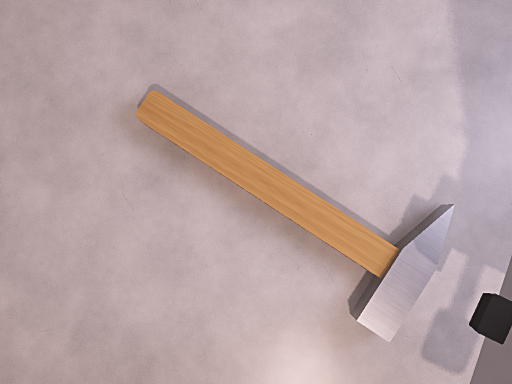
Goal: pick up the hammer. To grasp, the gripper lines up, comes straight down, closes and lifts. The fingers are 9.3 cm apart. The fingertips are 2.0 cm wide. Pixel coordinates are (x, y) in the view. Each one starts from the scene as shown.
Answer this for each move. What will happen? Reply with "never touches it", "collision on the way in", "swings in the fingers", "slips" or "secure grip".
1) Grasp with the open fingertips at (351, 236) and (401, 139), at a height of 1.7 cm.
collision on the way in
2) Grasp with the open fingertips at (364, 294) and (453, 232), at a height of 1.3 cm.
collision on the way in
